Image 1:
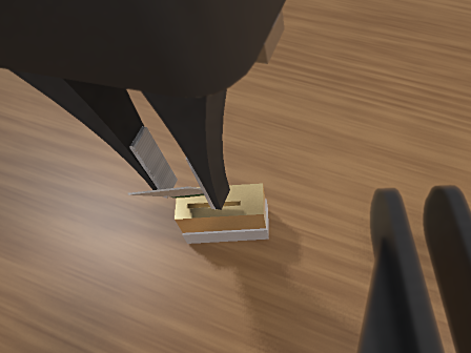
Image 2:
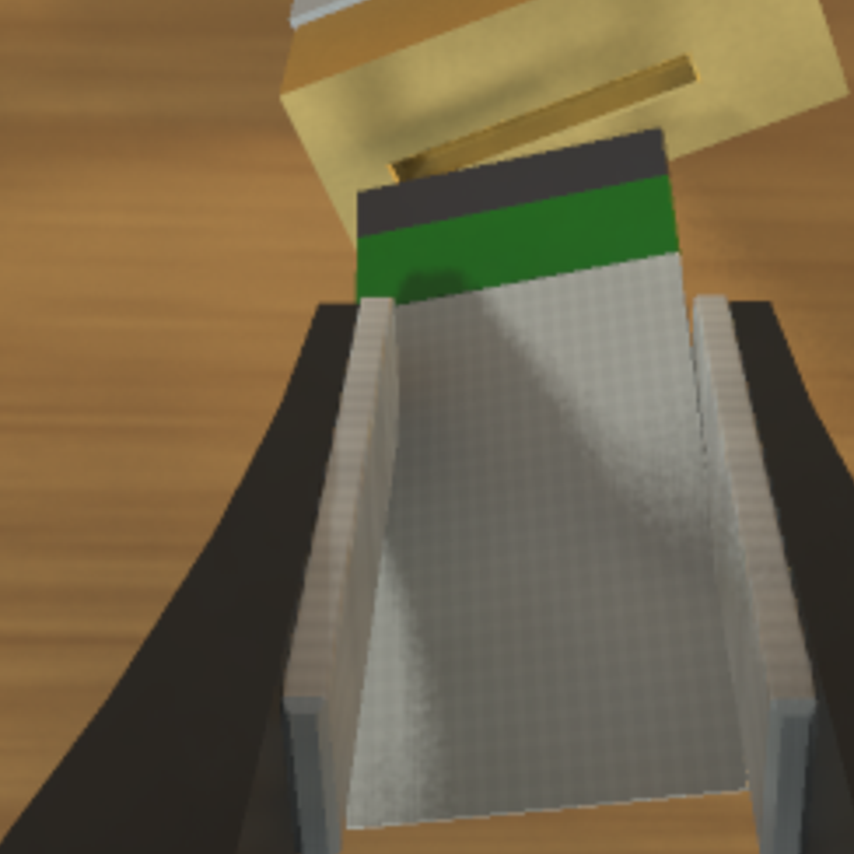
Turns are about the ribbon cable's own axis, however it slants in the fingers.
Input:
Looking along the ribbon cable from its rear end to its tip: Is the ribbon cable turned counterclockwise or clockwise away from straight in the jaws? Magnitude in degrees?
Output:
Counterclockwise, 17°
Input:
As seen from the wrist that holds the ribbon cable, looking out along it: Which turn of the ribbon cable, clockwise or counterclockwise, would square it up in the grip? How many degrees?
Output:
Clockwise, 17°
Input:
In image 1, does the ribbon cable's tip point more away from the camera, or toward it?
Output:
Away
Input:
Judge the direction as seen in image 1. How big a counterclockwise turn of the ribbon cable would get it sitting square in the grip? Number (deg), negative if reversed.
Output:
-17
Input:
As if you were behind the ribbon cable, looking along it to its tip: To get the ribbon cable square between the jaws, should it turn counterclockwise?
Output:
No
